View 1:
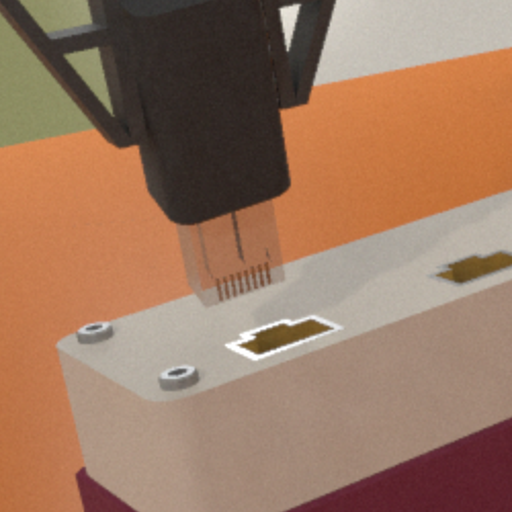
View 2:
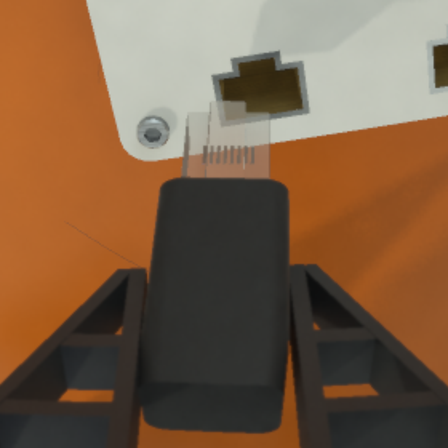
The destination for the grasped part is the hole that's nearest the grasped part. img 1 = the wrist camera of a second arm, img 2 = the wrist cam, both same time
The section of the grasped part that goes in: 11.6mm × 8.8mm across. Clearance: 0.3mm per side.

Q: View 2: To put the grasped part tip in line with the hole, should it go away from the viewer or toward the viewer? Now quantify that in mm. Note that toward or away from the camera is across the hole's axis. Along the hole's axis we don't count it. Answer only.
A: 0 mm
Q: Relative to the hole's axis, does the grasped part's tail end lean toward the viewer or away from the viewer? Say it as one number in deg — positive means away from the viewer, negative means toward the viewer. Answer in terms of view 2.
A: 16.8
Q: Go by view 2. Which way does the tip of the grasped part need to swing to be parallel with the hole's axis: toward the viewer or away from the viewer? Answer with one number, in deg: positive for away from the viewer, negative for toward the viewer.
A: 16.8
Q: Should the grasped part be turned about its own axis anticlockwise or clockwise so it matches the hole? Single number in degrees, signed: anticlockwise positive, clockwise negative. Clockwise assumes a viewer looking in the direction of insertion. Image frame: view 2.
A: 7.8
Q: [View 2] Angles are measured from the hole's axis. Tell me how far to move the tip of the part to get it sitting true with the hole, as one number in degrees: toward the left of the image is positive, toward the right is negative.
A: 5.2°
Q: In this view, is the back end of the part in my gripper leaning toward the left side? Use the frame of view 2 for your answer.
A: Yes
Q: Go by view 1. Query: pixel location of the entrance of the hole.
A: (285, 337)
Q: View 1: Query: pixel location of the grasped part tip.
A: (237, 283)
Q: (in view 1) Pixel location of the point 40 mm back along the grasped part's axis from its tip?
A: (187, 16)
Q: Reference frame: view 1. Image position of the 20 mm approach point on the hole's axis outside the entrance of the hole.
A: (258, 199)
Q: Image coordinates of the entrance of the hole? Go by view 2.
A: (261, 94)
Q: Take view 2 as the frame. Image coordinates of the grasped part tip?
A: (228, 127)
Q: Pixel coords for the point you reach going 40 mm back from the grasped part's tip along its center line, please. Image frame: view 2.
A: (213, 376)
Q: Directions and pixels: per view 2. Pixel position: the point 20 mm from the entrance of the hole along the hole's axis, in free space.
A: (270, 160)
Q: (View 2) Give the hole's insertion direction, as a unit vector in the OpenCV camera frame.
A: [0.09, -0.44, 0.89]
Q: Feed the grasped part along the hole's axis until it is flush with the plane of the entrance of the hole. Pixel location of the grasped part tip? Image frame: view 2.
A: (226, 98)
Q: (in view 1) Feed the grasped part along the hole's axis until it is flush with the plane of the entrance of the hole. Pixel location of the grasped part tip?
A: (250, 348)
